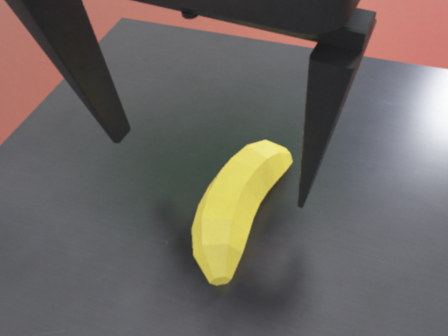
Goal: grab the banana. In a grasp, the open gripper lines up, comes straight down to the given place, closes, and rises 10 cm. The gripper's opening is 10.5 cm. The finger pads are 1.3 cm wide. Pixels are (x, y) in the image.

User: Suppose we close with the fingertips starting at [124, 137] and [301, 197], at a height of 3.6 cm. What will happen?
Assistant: The fingers miss it, and close on air.
